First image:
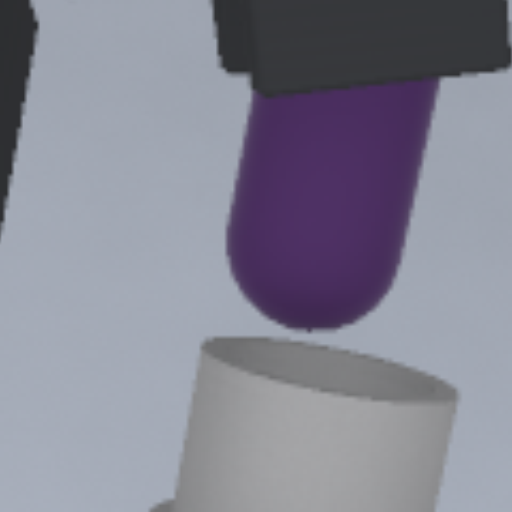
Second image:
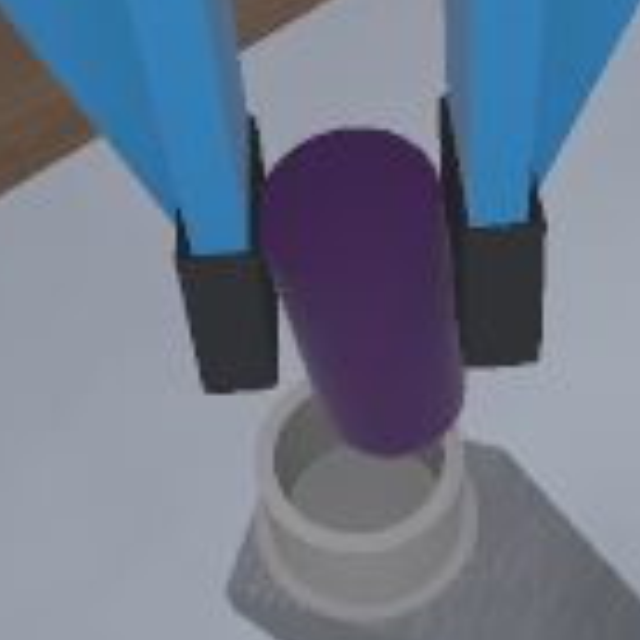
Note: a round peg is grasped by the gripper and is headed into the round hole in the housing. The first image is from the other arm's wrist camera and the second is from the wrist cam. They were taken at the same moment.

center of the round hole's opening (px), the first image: [331, 368]
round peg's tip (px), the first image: [297, 326]
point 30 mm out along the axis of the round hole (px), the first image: [393, 46]
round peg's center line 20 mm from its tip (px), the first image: [340, 118]
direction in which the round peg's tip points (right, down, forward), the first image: [-0.23, 0.93, 0.30]
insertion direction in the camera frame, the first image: [-0.21, 0.95, 0.22]
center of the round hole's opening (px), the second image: [358, 455]
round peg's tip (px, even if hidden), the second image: [399, 418]
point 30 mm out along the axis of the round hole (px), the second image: [341, 313]
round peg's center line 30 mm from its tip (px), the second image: [362, 268]
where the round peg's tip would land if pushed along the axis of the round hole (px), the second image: [399, 428]
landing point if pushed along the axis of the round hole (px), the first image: [292, 353]
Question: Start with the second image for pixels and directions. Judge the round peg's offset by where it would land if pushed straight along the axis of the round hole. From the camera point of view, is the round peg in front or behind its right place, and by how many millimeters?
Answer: Behind, 3.0 mm
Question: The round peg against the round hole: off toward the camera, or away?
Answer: away
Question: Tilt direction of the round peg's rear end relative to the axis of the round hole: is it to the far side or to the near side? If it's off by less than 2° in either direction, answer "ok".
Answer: ok
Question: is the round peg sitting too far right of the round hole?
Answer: yes
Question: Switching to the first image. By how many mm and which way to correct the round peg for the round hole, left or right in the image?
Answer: 3.8 mm right
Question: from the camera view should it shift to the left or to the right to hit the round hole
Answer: to the right
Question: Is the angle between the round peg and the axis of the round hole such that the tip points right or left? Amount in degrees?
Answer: left, 1°
